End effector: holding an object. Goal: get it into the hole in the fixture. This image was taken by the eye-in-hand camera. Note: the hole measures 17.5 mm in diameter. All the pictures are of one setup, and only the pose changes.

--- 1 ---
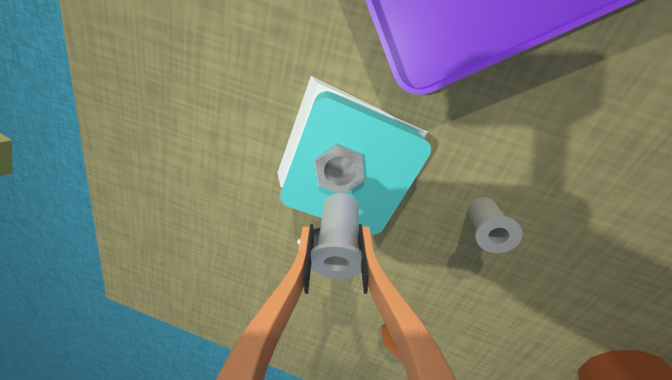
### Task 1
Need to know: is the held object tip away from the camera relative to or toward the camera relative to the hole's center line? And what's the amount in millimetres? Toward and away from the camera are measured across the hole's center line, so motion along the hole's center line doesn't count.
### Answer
away, 6.9 mm
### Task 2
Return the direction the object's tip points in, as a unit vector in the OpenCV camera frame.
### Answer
[0.07, -0.67, 0.74]

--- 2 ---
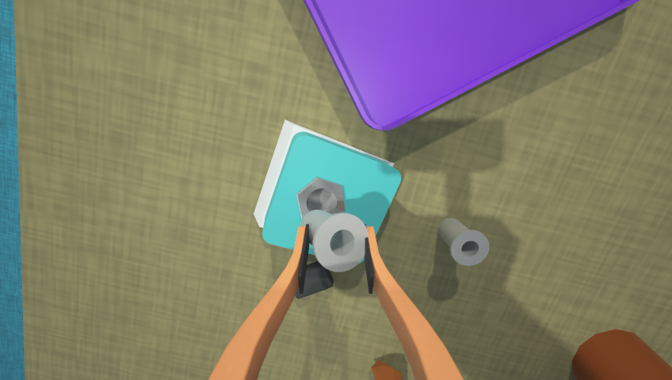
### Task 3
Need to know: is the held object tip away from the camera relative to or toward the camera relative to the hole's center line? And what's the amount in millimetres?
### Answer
away, 1.5 mm
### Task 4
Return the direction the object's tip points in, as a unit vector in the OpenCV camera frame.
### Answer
[-0.37, -0.07, 0.92]

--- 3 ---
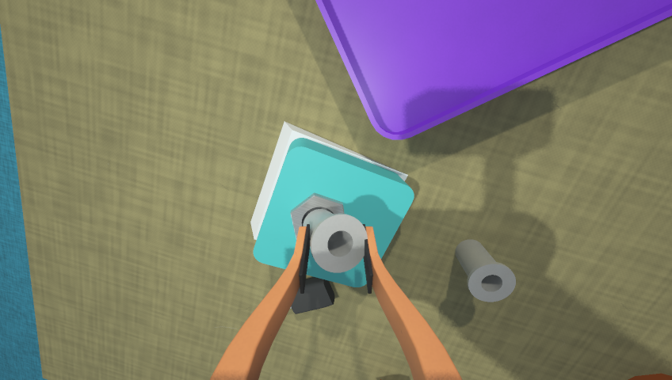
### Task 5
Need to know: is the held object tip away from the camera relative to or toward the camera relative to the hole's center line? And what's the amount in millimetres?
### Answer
0.0 mm
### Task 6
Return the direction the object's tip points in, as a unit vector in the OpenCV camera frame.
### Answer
[-0.31, -0.09, 0.95]

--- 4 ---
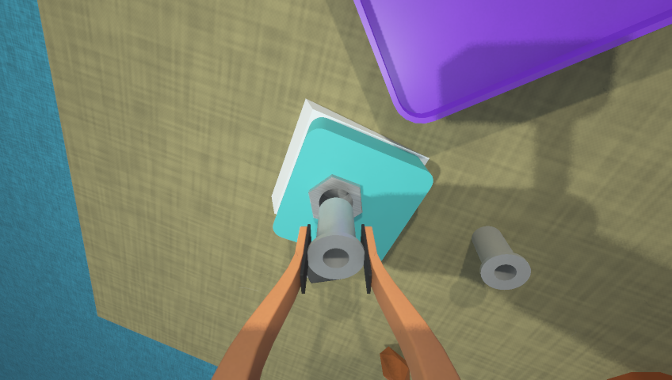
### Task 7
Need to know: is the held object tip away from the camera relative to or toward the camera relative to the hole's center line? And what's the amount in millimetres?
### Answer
0.0 mm
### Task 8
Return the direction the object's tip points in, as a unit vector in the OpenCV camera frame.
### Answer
[0.00, -0.48, 0.88]

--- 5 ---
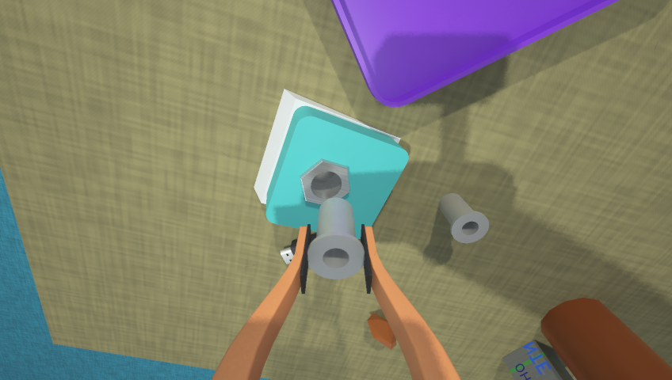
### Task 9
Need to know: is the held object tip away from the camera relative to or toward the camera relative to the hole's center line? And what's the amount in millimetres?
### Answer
away, 1.9 mm
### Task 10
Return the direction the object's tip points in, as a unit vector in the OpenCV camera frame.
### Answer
[0.00, -0.48, 0.88]

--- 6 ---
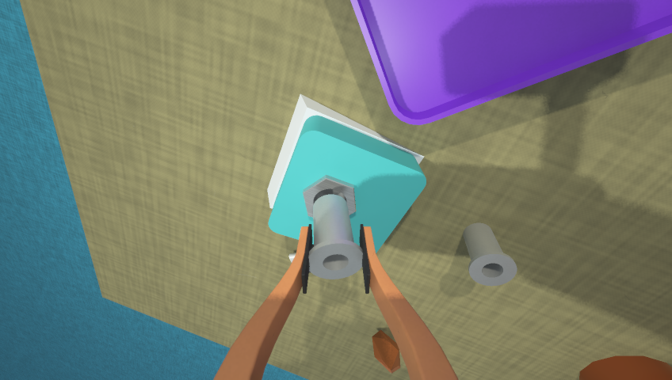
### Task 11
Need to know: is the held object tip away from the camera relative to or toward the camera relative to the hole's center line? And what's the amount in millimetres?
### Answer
toward, 4.3 mm
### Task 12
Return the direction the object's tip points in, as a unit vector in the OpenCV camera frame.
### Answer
[-0.08, -0.62, 0.78]

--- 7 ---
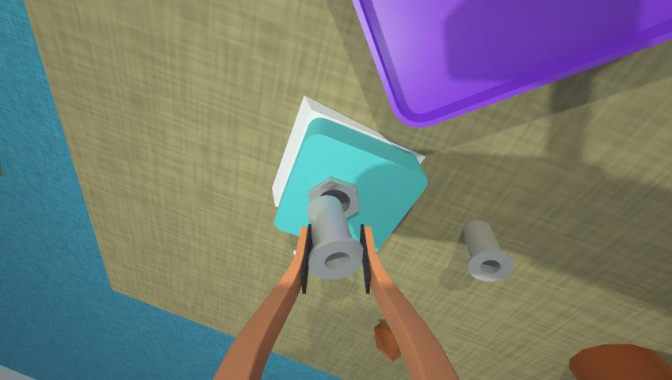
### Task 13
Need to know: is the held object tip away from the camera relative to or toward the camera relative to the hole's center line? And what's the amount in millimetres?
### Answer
toward, 6.7 mm
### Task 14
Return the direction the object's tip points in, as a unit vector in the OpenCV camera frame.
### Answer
[-0.19, -0.58, 0.79]

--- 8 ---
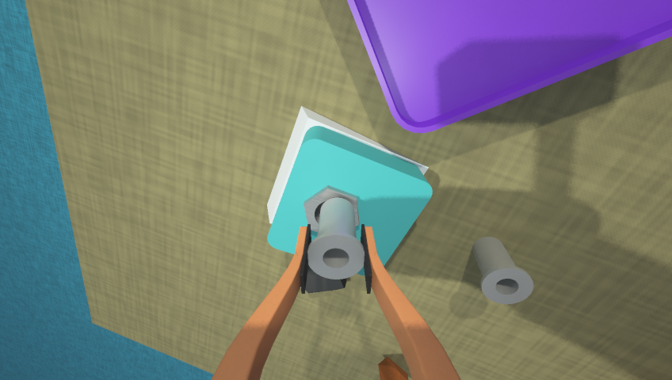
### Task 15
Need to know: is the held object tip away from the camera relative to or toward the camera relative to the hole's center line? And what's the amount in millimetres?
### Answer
toward, 2.8 mm
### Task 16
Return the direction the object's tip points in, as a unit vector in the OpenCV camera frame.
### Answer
[0.02, -0.48, 0.88]
